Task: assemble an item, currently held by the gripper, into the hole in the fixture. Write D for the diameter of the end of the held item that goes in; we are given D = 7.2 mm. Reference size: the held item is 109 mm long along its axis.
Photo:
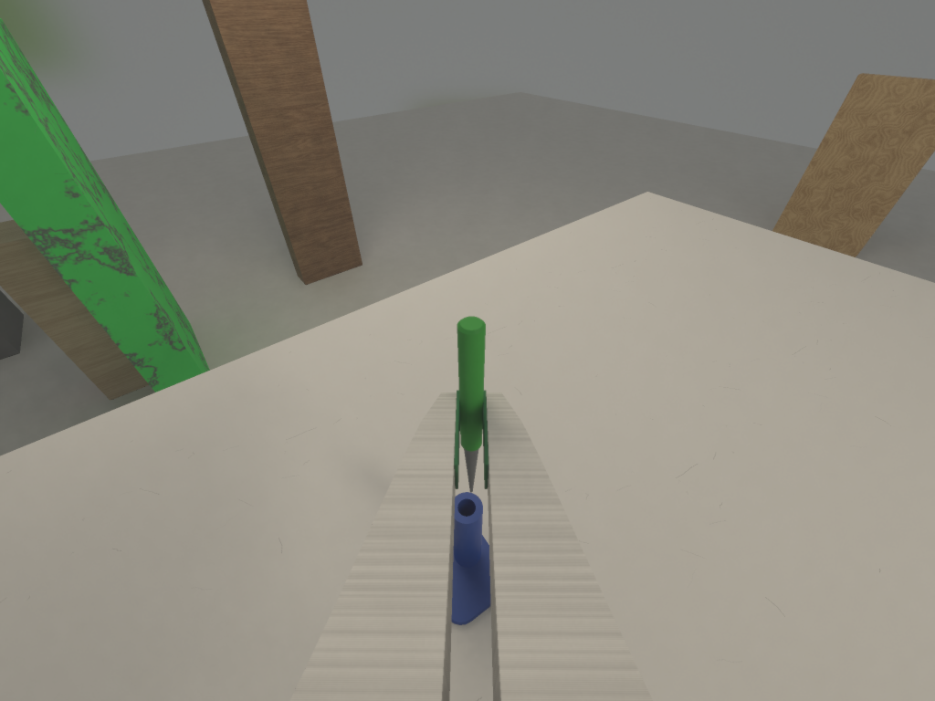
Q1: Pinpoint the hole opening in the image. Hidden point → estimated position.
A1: (466, 507)
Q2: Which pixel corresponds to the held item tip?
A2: (471, 491)
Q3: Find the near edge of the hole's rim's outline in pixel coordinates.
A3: (466, 516)
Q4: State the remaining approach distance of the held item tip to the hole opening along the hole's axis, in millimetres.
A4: 9.2 mm
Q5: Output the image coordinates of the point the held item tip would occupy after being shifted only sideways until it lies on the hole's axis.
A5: (466, 498)
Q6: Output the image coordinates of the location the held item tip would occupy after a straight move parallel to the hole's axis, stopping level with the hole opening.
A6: (471, 499)
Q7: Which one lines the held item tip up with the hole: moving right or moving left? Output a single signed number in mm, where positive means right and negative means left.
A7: -2.5
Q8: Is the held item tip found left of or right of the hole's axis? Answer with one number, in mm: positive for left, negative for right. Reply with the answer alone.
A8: -2.5
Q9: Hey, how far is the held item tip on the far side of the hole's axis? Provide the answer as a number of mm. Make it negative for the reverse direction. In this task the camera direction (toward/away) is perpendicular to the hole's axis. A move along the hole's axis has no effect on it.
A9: 4.1
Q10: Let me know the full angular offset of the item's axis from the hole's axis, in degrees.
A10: 0 deg
